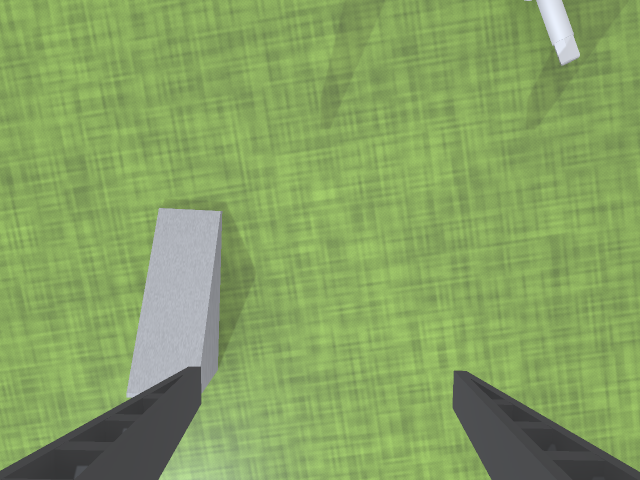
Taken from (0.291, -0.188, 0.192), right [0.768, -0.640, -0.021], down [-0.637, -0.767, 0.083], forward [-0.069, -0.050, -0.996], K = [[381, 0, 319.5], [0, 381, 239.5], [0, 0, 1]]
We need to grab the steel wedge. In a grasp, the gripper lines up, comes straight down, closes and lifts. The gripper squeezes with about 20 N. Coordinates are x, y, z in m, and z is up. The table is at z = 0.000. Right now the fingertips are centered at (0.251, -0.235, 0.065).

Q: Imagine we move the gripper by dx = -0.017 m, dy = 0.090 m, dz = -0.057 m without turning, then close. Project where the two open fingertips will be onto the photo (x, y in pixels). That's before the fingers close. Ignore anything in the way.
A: (93, 215) and (271, 216)

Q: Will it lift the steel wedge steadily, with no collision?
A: No.

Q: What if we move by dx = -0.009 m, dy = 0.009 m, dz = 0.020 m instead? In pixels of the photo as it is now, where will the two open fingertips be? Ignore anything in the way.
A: (136, 413) and (431, 419)

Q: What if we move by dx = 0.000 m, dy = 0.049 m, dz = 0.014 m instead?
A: (80, 285) and (366, 289)

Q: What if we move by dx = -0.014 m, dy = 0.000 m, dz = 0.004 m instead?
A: (165, 416) and (423, 421)

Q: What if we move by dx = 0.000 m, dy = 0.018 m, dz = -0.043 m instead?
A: (206, 311) and (396, 314)

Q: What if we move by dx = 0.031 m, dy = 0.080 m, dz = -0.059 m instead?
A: (181, 165) and (360, 166)
